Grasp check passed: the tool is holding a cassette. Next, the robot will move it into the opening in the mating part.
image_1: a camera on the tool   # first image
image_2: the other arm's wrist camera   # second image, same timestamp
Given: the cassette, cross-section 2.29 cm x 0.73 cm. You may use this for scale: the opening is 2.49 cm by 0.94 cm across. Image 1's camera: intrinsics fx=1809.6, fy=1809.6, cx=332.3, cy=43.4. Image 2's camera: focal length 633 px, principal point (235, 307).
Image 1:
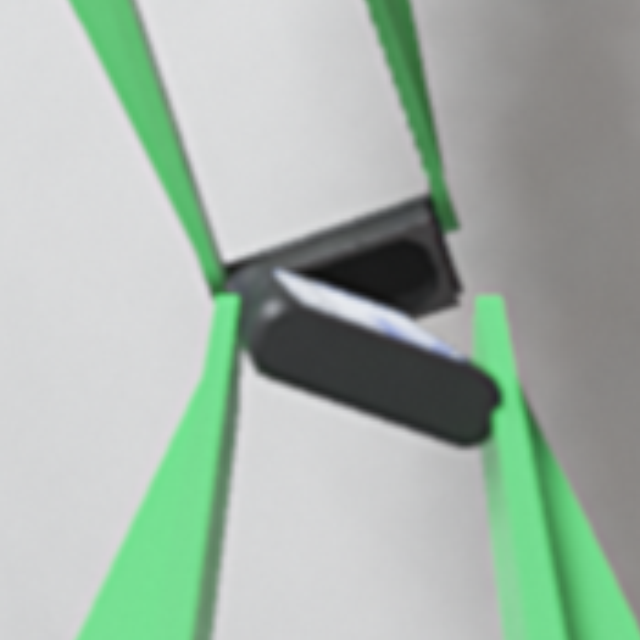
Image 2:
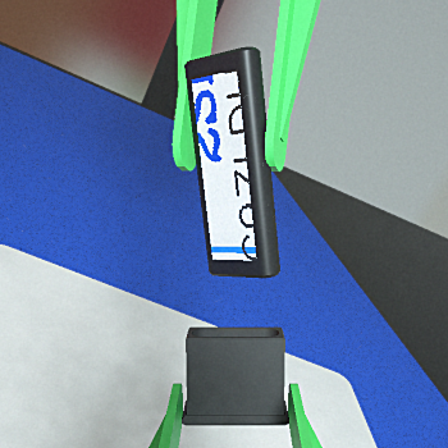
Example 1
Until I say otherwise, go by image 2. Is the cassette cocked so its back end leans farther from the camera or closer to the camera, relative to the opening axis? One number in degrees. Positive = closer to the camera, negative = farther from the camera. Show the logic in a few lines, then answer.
If it were straight, the cassette would be seen about 80° from end-on
It's seen about 79° from end-on
Its back end leans 80 - 79 = 1° closer to the camera, so its tip points farther from the camera
Answer: 1
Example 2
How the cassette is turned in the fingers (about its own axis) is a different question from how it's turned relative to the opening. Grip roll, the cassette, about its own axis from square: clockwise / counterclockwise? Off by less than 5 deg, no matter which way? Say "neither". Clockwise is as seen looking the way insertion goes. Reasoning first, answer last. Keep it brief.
Across its tip, its midline runs from (215, 273) to (274, 276)
Square in the fingers, that would run from (209, 276) to (280, 273)
So it's rolled about 20° clockwise
Answer: Clockwise
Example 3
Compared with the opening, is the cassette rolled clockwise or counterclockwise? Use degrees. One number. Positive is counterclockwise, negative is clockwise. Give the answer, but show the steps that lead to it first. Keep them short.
Across its tip, its midline runs from (215, 273) to (274, 276)
Matched to the opening, that would run from (206, 278) to (281, 271)
So it's rolled about 39° clockwise
Answer: -39
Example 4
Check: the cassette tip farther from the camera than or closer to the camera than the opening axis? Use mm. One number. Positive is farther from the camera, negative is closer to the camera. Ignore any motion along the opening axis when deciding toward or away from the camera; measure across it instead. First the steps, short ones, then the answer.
Tip at (244, 275), opening at (235, 332)
Gap along the axis ≈ 16.6 mm
Pushed straight in, it lands at (244, 332)
Its miss has a component of 0.1 px farther from the camera
Scale that way ≈ 0.93 px/mm
Offset = 0.1 / 0.93 = 0.1 mm
Answer: 0.1
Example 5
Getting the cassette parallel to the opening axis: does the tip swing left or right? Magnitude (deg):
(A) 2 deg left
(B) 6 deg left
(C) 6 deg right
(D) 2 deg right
B
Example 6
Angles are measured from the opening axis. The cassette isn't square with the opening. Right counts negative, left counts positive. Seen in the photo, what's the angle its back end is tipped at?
6°
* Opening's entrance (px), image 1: (342, 296)
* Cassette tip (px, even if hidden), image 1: (322, 319)
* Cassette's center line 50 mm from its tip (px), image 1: (367, 365)
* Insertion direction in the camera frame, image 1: [0.01, 0.03, 1.00]
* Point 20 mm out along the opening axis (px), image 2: (235, 263)
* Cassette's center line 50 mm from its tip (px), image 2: (224, 87)
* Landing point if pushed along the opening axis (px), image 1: (325, 303)
